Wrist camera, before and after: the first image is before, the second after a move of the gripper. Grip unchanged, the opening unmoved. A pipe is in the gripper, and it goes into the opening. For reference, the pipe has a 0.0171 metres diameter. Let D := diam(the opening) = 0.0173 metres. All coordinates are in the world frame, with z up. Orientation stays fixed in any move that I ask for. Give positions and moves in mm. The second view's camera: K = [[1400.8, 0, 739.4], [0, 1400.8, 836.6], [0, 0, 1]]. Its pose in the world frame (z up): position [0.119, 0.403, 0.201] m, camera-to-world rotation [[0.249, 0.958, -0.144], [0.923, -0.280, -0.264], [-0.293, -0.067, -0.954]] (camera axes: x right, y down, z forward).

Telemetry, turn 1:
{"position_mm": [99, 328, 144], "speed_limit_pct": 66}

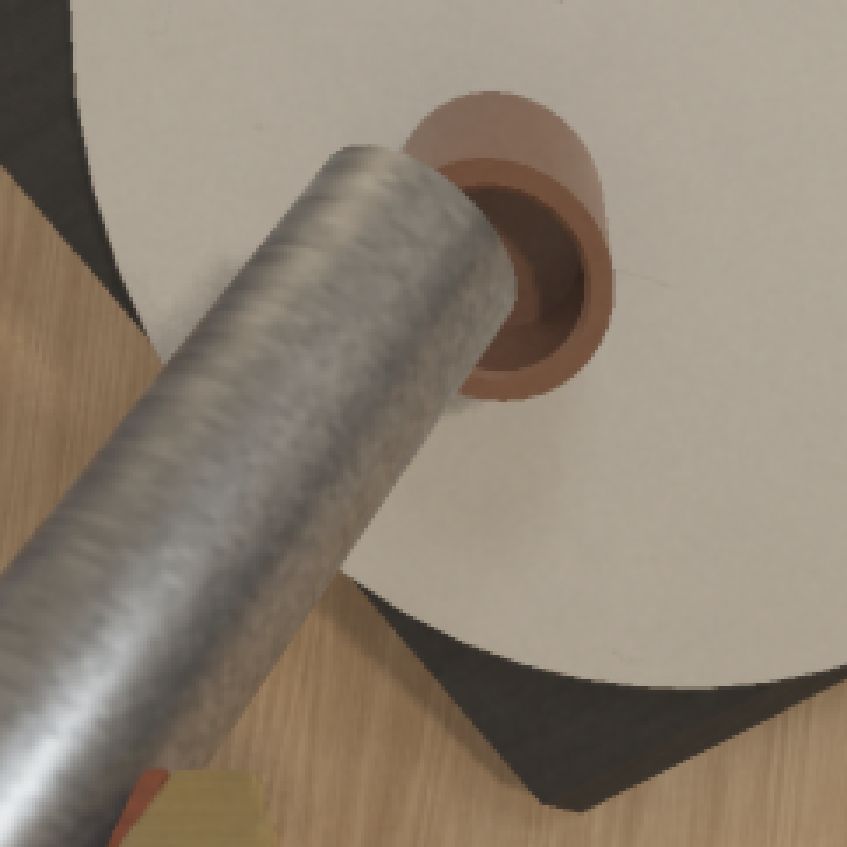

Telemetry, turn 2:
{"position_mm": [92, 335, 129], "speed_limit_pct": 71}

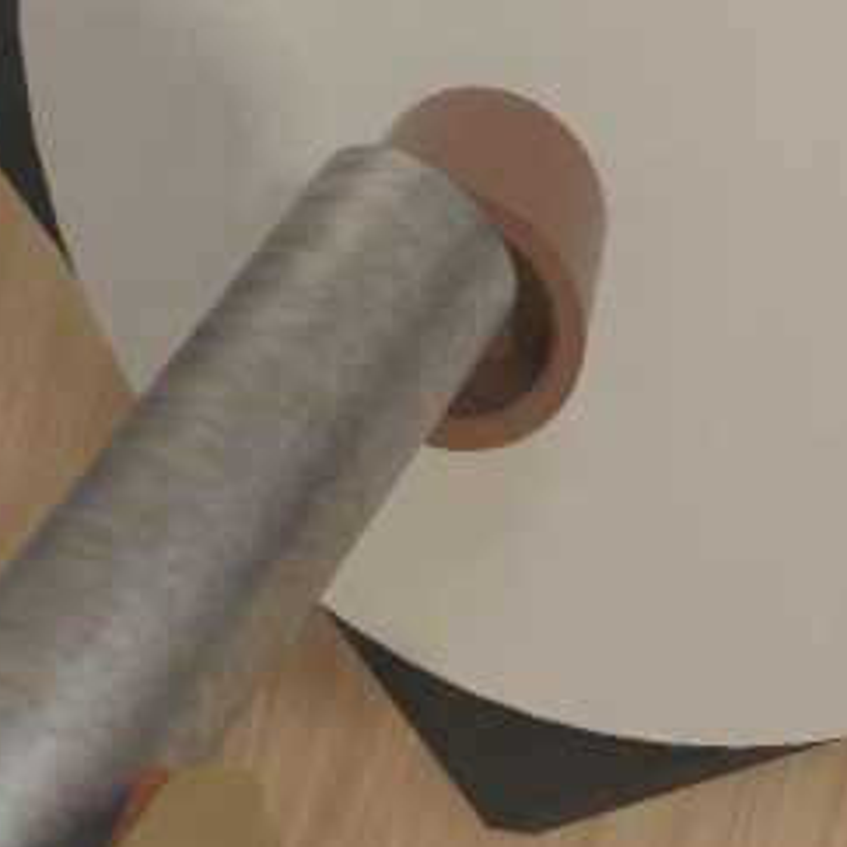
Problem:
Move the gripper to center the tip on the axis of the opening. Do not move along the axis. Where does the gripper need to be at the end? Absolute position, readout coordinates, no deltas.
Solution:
[97, 332, 123]
